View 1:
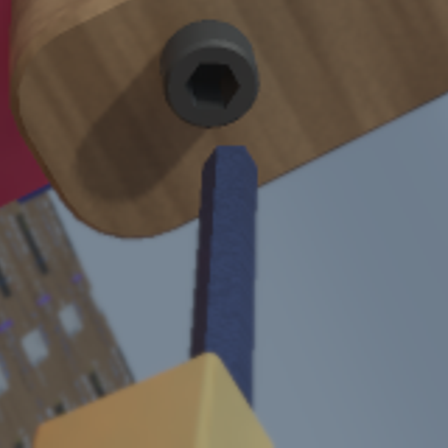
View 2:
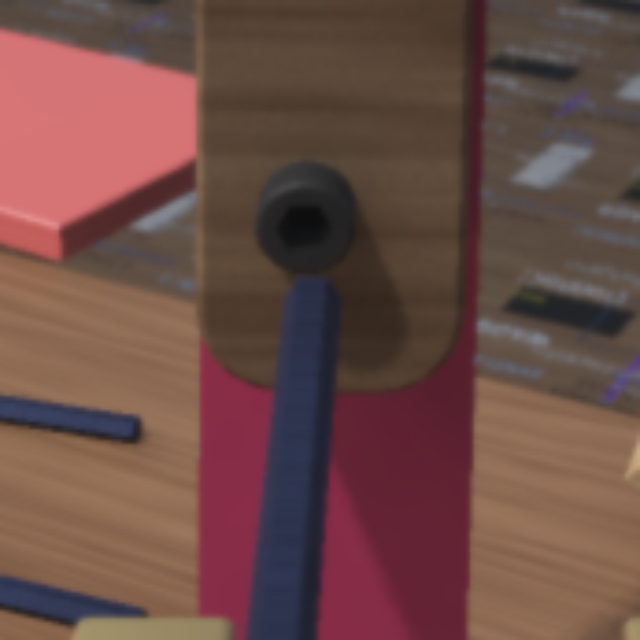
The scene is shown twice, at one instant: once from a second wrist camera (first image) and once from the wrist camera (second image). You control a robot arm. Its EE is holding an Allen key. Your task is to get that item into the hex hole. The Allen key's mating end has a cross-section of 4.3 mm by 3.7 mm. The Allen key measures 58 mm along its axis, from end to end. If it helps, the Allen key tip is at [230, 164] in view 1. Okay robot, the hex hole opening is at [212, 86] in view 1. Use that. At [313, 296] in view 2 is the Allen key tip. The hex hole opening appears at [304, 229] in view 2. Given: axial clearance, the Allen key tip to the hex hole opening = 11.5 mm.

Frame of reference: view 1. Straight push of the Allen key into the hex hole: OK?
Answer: No. Tilt the Allen key's rear end 8 deg right, pivoting on its tip. Shift the Allen key 1.2 mm towards the camera. Then guide it straight in.
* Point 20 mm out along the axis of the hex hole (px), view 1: [237, 205]
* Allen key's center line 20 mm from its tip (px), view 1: [223, 320]
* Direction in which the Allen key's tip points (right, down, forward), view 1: [0.00, -0.34, 0.94]
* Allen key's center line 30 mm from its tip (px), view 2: [287, 576]
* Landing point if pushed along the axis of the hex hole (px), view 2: [320, 232]
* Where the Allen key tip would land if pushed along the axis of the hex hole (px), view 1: [216, 99]

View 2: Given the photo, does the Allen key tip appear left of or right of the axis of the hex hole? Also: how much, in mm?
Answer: Right, 1.2 mm

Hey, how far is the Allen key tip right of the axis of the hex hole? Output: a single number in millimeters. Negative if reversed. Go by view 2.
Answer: 1.2
